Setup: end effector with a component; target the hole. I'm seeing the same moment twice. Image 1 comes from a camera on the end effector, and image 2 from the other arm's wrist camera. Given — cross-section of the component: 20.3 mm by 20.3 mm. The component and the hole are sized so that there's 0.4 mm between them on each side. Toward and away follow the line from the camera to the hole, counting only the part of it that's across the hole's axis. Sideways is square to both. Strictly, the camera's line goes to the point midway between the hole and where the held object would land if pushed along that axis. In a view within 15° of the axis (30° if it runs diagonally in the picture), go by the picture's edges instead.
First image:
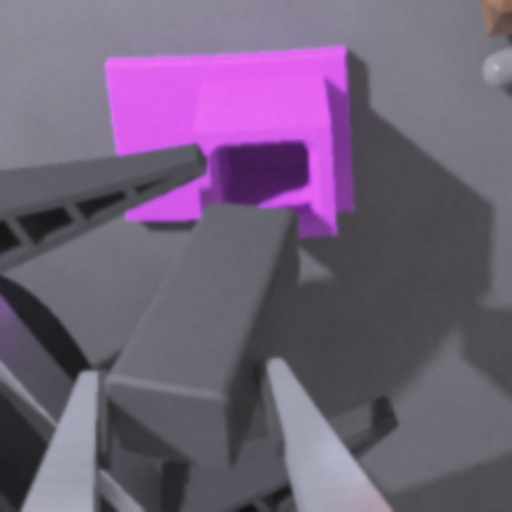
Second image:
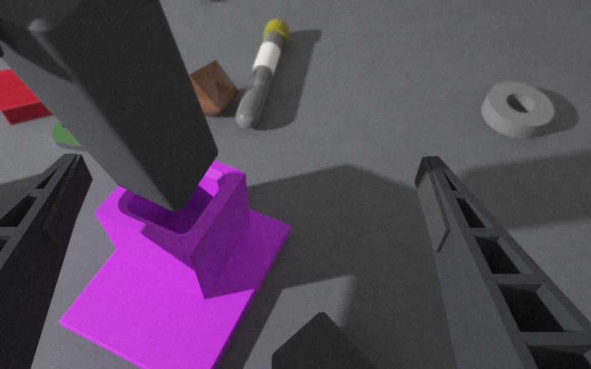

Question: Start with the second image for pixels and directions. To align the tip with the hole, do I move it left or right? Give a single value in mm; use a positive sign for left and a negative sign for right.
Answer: 0.8
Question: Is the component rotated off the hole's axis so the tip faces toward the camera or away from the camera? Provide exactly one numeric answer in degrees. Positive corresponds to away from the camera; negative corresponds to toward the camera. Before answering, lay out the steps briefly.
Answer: If it were straight, the component would be seen about 41° from end-on
It's seen about 34° from end-on
Its back end leans 41 - 34 = 7° toward the camera, so its tip points away from the camera
Final answer: 7
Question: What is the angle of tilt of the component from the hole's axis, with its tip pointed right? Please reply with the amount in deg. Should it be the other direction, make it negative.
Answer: 8
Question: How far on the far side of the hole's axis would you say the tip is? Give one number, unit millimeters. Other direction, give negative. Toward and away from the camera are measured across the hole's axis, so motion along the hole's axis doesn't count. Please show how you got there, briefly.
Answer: The second image: tip at (168, 167), hole at (173, 191)
The first image: tip at (253, 240), hole at (265, 186)
Let g be the gap along the axis, d the offset away from the second image's camera, and s the offset to the right in the second image
s ≈ 0.8 mm
In the second image it looks 6.5 mm out along the axis: 0.61 g + 0.79 d = 6.5
In the first image it looks 12.5 mm out along the axis: 0.51 g - 0.68 d + 0.53 s = 12.5
Solving: g = 17.1 mm, d = -5.0 mm
Final answer: -5.0
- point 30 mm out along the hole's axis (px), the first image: (264, 258)
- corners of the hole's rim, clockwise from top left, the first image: (216, 151), (309, 145), (313, 219), (223, 224)
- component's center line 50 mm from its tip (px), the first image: (186, 392)
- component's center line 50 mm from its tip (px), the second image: (70, 11)
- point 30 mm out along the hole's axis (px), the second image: (150, 118)
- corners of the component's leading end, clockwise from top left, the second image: (159, 127), (217, 152), (179, 211), (118, 182)
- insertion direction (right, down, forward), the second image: [-0.04, 0.60, 0.80]
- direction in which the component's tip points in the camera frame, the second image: [0.04, 0.44, 0.90]
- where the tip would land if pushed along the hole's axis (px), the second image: (180, 204)
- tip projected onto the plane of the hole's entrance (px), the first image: (254, 201)
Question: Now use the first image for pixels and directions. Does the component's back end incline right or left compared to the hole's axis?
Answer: left
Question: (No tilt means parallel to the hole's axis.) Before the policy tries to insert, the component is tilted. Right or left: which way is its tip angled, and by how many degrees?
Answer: Right, 11 degrees
